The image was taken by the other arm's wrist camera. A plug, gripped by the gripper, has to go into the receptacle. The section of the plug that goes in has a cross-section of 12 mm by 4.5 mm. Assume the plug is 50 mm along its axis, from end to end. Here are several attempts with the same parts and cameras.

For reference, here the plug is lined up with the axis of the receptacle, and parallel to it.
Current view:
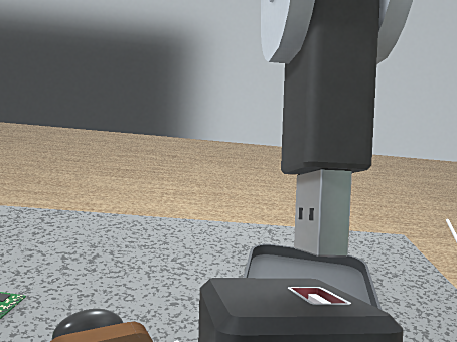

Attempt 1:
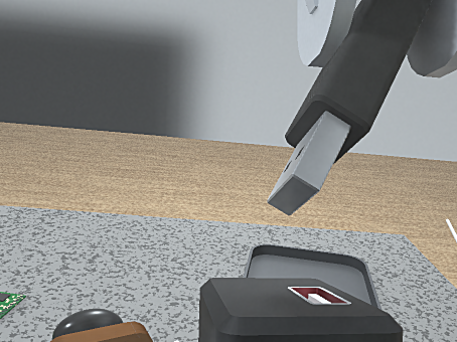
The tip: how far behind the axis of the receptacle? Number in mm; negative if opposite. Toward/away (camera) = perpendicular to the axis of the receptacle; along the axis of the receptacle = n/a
-1.2
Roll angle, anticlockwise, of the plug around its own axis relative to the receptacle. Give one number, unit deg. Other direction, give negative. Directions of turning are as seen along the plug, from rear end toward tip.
0
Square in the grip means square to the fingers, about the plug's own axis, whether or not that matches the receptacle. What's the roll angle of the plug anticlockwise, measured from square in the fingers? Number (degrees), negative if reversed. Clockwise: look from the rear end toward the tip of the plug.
5
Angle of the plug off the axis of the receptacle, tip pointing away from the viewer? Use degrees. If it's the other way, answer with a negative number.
-28
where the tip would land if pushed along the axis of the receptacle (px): x=286, y=294
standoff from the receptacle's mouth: 14.4 mm

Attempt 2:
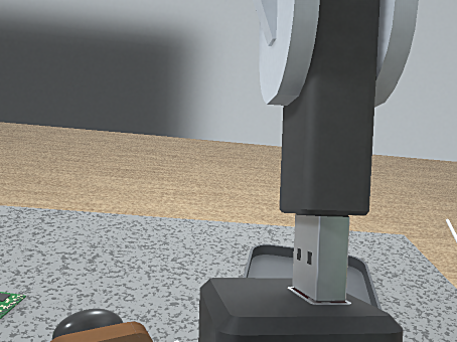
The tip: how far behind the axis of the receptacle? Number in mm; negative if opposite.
0.0
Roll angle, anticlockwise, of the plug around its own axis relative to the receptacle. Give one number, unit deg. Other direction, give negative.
0
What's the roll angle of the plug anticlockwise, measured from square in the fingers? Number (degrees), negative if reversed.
0
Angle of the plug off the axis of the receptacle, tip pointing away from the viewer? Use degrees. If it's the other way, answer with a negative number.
0
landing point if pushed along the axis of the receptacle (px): x=316, y=295
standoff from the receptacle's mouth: 0.2 mm

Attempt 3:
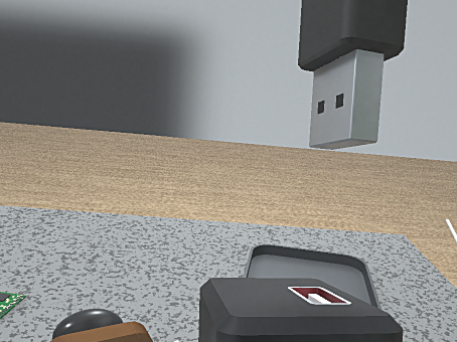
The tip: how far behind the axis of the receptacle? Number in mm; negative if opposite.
0.5
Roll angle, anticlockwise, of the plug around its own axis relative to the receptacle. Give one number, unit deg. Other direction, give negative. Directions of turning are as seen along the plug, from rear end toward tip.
10
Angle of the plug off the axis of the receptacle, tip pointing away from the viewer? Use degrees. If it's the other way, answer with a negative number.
1
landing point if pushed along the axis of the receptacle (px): x=333, y=295
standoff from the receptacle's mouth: 22.4 mm
